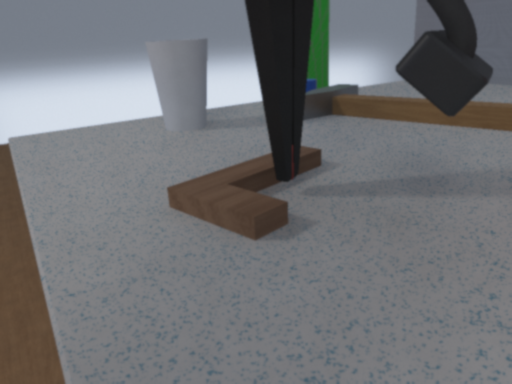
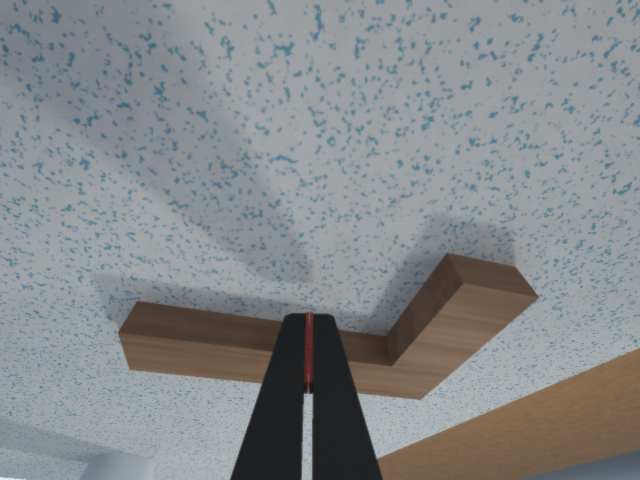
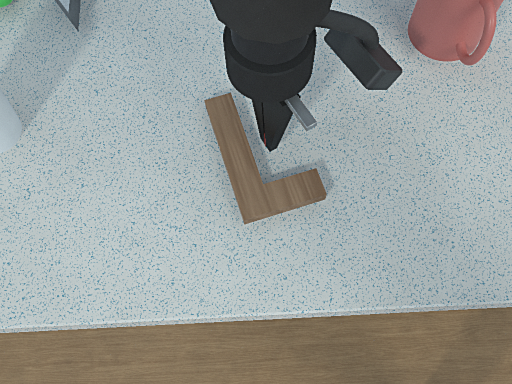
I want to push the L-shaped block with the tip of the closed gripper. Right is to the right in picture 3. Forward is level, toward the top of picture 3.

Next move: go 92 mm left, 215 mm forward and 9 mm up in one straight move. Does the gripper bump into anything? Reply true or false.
false
